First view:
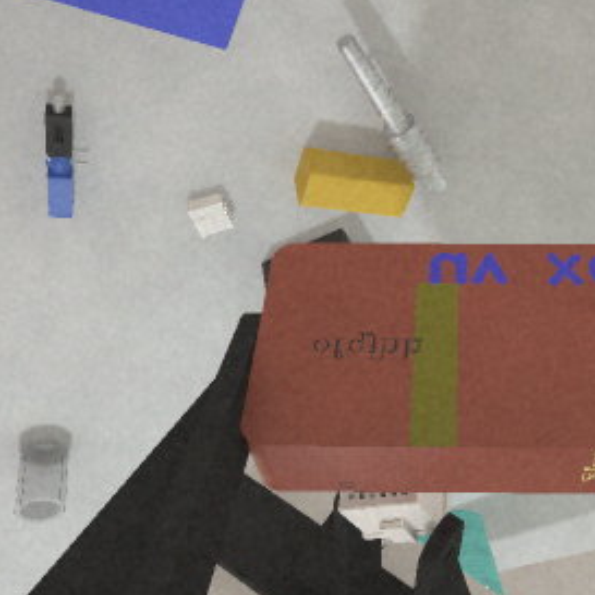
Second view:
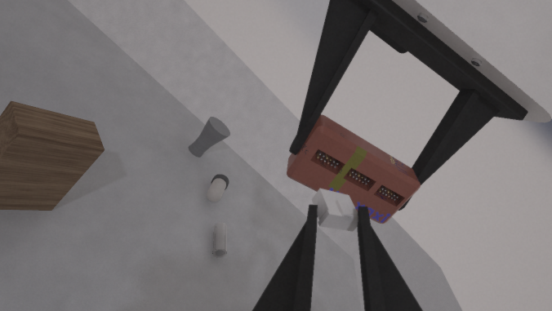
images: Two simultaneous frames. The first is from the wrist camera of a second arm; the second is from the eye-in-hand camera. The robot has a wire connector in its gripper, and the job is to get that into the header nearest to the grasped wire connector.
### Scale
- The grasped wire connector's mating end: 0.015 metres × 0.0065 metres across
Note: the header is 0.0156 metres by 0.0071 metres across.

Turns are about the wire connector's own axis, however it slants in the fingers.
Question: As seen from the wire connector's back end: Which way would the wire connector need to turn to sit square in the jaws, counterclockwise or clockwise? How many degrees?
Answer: 32° counterclockwise

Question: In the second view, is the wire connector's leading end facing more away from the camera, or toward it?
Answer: away
